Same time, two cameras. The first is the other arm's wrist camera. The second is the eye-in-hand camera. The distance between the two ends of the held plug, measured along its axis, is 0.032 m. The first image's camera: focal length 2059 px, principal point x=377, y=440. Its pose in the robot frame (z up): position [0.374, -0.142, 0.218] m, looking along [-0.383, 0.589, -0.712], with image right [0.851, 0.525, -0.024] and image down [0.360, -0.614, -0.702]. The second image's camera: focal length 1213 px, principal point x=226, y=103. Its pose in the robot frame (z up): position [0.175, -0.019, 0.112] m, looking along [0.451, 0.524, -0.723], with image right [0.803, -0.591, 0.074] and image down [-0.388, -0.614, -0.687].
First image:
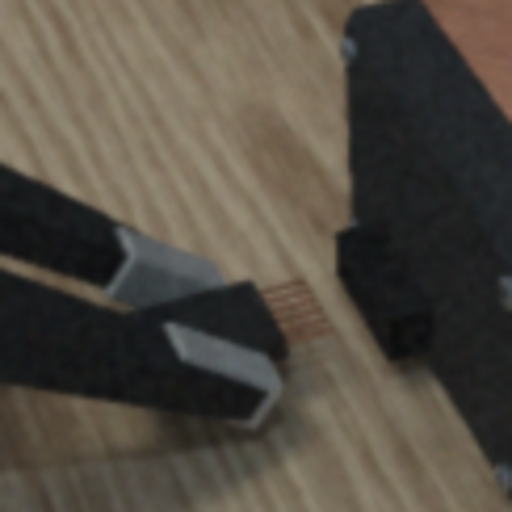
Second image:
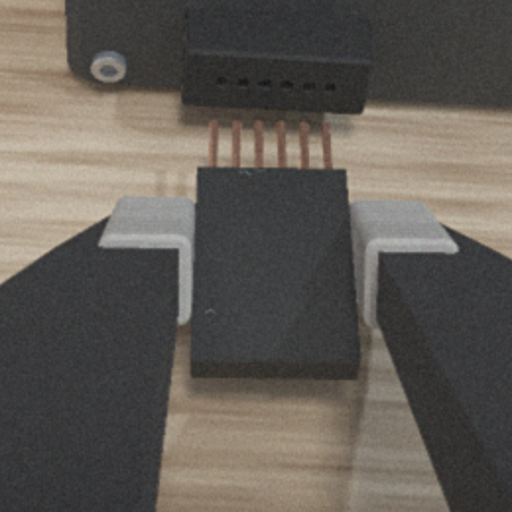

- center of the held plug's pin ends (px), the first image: x=319, y=304
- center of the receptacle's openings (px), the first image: x=360, y=296
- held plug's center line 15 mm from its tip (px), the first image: x=225, y=330
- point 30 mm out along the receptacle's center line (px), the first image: x=171, y=349
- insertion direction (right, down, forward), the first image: [0.93, -0.28, 0.24]
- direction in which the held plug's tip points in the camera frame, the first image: [0.93, -0.28, 0.24]
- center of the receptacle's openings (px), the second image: x=276, y=85
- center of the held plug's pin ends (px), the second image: x=269, y=123
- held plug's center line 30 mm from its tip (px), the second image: x=274, y=351
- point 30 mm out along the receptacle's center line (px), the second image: x=281, y=298
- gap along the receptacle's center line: 6 mm
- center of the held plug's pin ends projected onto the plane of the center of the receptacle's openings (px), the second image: x=269, y=84
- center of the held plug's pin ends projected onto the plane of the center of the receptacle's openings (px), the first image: x=358, y=293
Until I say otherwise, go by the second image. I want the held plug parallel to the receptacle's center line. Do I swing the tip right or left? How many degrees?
0°
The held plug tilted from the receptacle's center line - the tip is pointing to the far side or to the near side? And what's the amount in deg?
0°
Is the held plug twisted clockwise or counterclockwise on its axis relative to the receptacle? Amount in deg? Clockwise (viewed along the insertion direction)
counterclockwise, 3°
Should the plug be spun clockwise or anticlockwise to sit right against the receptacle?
clockwise
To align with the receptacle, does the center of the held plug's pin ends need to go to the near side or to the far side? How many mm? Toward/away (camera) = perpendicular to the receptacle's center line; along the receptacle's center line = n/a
0 mm
